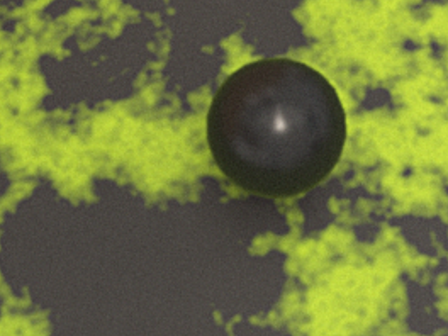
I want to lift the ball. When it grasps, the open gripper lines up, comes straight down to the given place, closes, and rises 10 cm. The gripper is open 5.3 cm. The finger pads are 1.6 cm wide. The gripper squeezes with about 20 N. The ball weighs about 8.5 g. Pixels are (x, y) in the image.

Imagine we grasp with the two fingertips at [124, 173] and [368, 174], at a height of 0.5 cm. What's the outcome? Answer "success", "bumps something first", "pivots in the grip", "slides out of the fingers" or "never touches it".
success
